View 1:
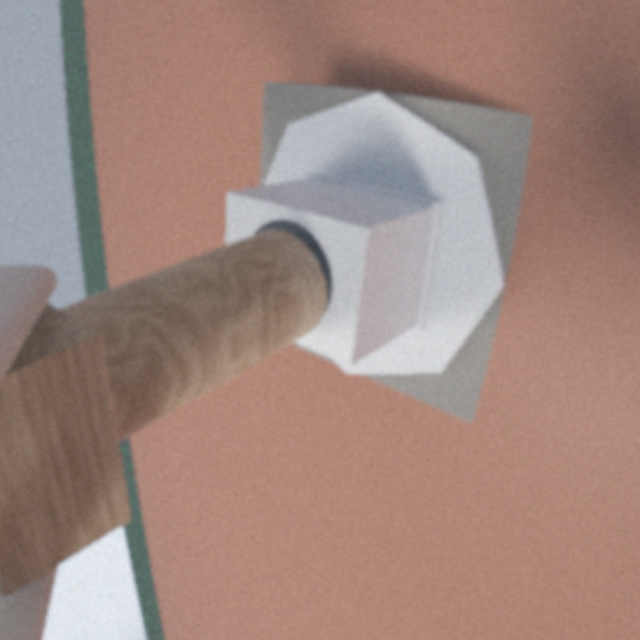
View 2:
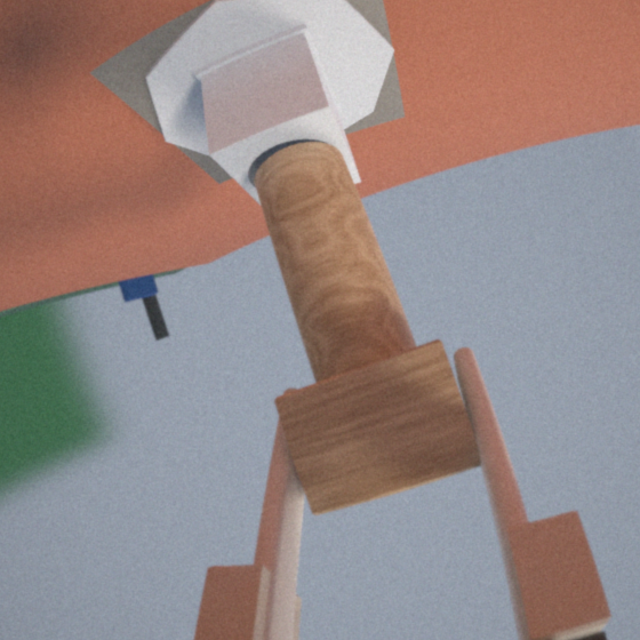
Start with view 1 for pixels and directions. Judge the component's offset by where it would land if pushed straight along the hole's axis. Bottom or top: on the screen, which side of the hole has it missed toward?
bottom
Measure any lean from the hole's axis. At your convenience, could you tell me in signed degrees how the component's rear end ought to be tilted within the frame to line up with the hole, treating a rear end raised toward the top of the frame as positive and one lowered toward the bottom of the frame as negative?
+3°
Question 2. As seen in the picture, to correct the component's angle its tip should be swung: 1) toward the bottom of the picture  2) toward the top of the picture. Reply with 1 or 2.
1
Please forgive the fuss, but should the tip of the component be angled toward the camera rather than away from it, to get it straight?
No
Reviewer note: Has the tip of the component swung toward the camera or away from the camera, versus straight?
The tip has swung 2° toward the camera.
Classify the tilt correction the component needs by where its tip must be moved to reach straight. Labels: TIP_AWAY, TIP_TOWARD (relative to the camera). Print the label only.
TIP_AWAY
